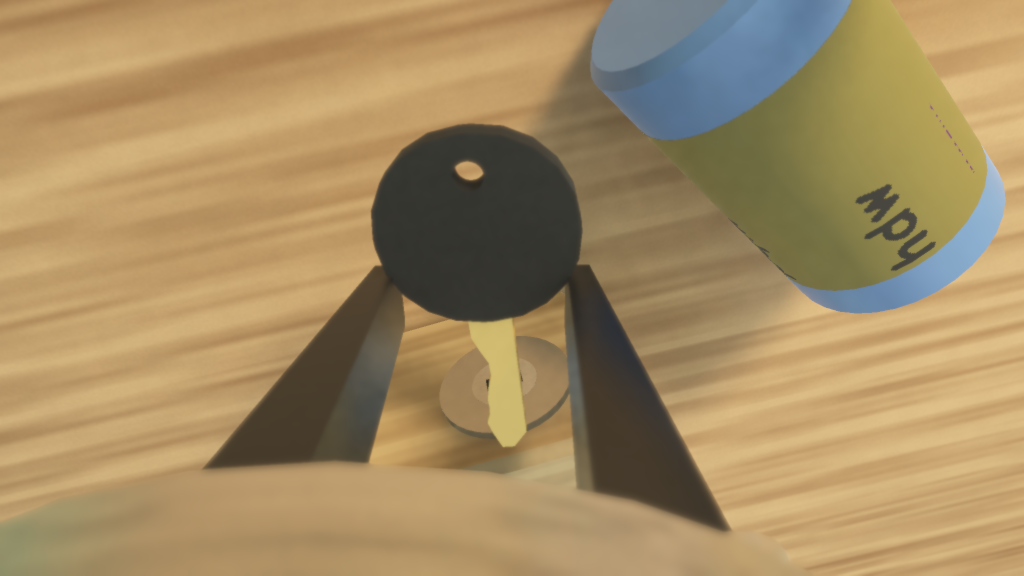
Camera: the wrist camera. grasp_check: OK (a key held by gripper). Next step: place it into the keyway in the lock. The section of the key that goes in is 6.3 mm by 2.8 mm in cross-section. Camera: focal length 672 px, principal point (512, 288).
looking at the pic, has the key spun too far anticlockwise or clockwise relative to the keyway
clockwise
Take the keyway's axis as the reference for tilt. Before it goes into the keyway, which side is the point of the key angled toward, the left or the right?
It's angled toward the left.
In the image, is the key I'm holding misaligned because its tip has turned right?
No
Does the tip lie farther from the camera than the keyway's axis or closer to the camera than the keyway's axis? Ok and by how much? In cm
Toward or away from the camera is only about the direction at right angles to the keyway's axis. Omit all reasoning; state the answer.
1.57 cm closer
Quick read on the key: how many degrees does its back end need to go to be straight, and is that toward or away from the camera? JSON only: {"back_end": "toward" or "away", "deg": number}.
{"back_end": "toward", "deg": 2}
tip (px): (508, 440)
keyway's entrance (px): (504, 380)
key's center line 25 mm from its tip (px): (490, 314)
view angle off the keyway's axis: 49 degrees
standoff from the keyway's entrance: 0.13 cm
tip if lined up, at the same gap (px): (502, 375)
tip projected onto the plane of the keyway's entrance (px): (510, 445)
